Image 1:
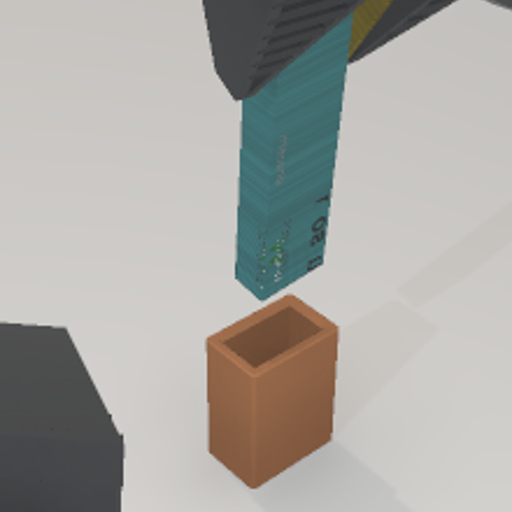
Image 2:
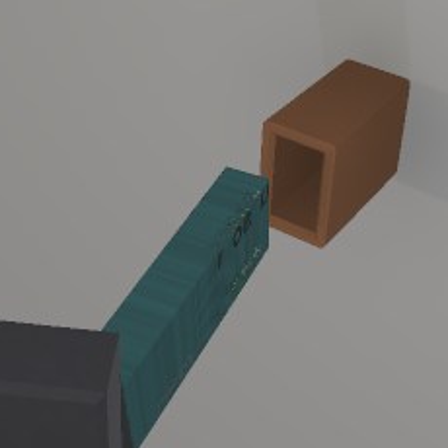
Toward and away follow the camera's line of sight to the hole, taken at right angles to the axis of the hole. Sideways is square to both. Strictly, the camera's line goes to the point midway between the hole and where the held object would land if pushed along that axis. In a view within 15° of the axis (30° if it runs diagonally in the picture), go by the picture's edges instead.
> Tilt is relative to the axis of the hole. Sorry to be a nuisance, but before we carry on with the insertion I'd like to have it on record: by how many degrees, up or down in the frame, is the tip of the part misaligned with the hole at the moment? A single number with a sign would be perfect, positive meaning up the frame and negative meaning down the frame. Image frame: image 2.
+10°
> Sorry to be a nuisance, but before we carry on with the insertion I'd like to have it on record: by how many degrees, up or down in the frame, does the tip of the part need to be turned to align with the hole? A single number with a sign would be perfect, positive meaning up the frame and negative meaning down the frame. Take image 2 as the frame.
-10°
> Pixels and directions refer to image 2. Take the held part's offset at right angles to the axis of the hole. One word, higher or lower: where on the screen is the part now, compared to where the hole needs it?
higher
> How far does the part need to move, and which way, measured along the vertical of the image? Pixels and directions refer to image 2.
2.7 mm toward the bottom
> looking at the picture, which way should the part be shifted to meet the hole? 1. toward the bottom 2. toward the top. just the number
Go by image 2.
1
